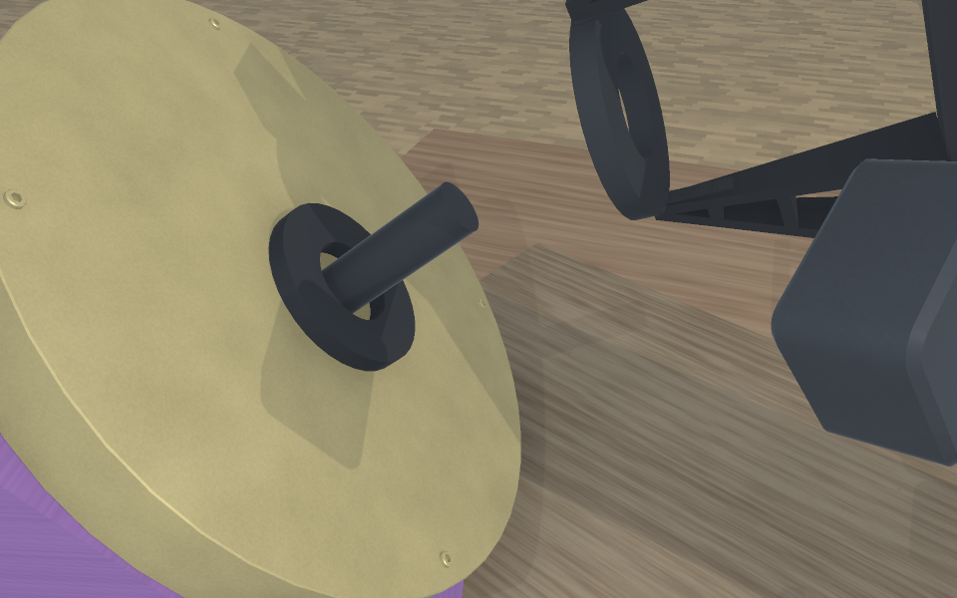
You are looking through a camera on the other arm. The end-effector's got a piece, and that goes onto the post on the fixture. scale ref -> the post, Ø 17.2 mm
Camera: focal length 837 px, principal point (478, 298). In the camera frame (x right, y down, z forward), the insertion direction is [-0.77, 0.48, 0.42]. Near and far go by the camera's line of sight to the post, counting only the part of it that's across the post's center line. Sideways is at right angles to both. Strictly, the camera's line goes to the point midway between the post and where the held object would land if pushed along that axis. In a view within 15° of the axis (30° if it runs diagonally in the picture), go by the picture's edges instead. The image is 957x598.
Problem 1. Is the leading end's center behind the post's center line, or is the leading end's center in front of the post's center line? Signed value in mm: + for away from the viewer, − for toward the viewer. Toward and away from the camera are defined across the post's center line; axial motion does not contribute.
-5.1

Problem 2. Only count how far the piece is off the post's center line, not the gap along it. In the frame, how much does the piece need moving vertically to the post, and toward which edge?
2.7 mm, toward the top edge

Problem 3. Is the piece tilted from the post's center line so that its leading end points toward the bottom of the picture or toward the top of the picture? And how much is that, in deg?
Up, 18°

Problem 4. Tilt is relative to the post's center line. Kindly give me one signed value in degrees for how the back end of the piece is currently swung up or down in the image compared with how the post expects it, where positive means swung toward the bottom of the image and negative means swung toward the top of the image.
+18°
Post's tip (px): (460, 206)
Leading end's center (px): (611, 113)
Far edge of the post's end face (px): (469, 200)
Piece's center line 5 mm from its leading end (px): (629, 108)
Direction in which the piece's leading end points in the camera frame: [-0.88, 0.17, 0.45]

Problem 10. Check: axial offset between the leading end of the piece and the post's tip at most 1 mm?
No
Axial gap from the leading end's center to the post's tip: 53.2 mm
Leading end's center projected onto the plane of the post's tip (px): (460, 217)
